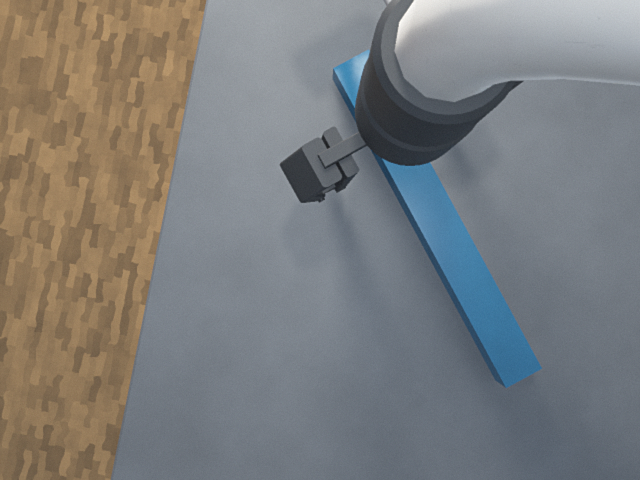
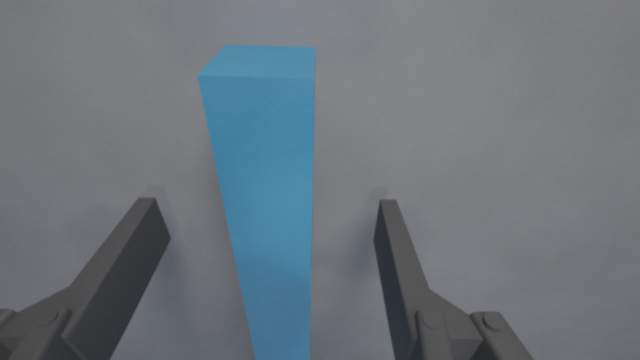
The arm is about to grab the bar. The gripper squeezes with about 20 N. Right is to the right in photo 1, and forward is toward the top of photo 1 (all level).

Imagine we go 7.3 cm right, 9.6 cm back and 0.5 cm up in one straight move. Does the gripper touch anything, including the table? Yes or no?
No
